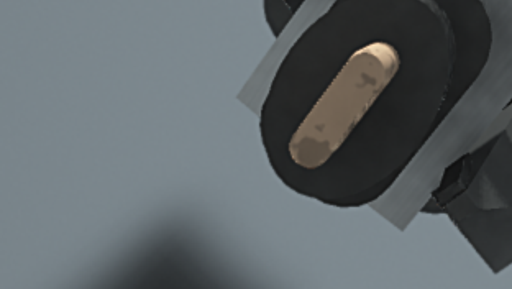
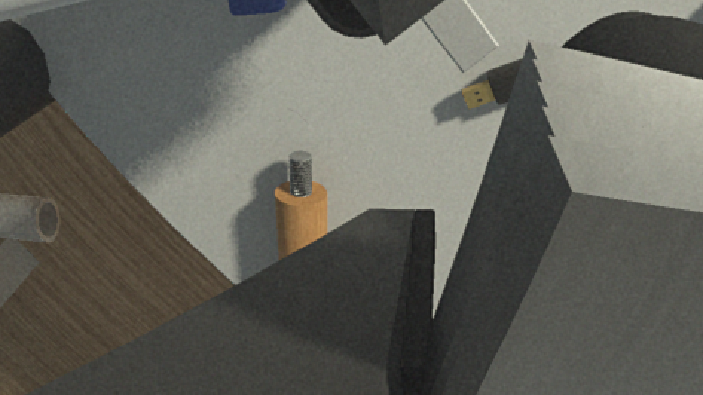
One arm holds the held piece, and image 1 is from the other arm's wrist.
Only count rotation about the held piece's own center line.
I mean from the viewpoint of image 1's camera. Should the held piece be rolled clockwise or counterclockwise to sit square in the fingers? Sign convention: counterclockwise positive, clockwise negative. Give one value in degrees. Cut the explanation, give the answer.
-14.3
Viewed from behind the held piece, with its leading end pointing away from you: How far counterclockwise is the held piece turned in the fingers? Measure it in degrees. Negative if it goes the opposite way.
-14.3
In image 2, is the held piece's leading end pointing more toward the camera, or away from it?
Away
